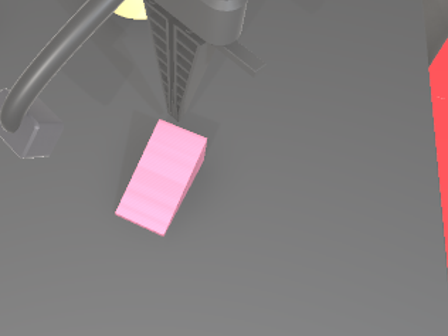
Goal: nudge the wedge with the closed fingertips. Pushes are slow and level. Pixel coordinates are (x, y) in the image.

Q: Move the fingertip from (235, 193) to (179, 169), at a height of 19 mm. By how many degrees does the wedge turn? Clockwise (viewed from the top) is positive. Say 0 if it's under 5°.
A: 0
